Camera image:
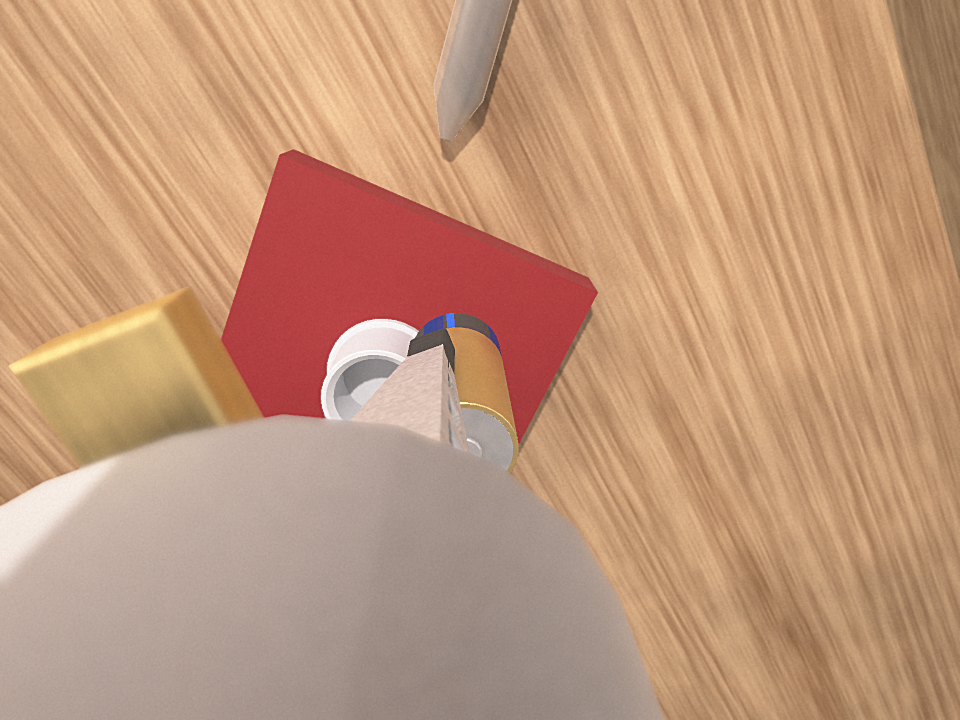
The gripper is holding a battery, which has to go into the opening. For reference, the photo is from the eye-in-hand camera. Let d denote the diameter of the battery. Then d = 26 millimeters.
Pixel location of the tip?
(455, 353)
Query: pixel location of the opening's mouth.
(376, 401)
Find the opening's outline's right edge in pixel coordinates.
(419, 408)
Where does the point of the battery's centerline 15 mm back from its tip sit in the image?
(457, 378)
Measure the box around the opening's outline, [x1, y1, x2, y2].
[332, 361, 420, 440]
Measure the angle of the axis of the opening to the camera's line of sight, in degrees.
27
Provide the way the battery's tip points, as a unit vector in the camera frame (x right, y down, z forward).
[-0.06, -0.46, 0.89]
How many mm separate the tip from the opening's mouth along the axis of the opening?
2 mm
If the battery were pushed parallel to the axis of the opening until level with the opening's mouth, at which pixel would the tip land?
(455, 350)
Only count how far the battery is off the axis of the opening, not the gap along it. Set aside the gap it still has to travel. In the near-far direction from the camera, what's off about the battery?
It's too near the camera.
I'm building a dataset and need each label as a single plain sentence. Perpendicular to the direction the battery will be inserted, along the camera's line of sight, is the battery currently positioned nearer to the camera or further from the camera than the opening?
It is positioned nearer to the camera.
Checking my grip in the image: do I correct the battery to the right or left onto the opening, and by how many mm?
Left, 21 mm
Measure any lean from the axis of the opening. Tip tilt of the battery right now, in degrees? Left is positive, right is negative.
+3°
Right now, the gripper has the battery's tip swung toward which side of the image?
Left
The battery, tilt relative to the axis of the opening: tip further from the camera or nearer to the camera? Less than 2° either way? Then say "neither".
nearer
